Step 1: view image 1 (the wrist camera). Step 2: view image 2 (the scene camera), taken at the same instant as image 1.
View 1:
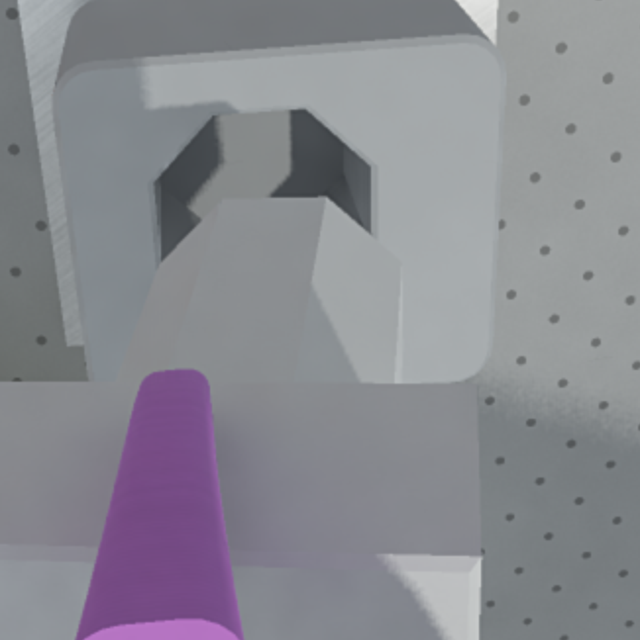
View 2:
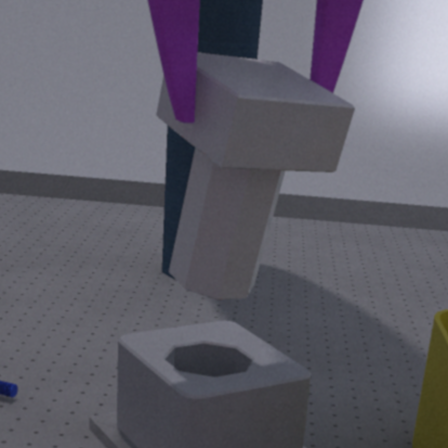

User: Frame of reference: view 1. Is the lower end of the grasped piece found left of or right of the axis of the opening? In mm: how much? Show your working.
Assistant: Leading end at (282, 303), opening at (264, 219)
Gap along the axis ≈ 39.3 mm
Pushed straight in, it lands at (265, 212)
Its miss has a component of 1.4 px right
Scale that way ≈ 5.39 px/mm
Offset = 1.4 / 5.39 = 0.3 mm
=> right, 0.3 mm
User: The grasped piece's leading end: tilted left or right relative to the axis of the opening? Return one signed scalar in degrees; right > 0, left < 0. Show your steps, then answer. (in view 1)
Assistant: Leading end at (282, 303)
50 mm back along its center line: (242, 498)
If it were straight, that would be at (316, 473)
The difference has a component of 77.7 px left
At about 7.82 px/mm, that's 77.7 / 7.82 = 9.9 mm
Its rear end leans asin(9.9 / 50) = 11° that way, so its leading end points right
=> 11
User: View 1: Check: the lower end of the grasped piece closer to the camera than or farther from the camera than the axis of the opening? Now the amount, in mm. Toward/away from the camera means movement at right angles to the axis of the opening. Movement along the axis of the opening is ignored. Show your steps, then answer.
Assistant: View 1: leading end at (282, 303), opening at (264, 219)
View 2: leading end at (211, 280), opening at (209, 358)
Let g be the gap along the axis, d the offset away from view 1's camera, and s the offset to the right in view 1
s ≈ 0.3 mm
In view 1 it looks 13.6 mm out along the axis: 0.38 g + 0.93 d = 13.6
In view 2 it looks 36.1 mm out along the axis: 0.92 g + 0.24 d + 0.3 s = 36.1
Solving: g = 39.5 mm, d = -1.5 mm
=> closer, 1.5 mm
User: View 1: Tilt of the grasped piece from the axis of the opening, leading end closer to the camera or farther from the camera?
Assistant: closer
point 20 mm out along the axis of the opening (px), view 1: (273, 262)
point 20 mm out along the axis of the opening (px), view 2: (211, 319)
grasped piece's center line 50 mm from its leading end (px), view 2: (236, 178)
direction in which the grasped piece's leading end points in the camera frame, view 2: [-0.23, 0.82, 0.52]
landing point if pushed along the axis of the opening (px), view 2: (206, 358)
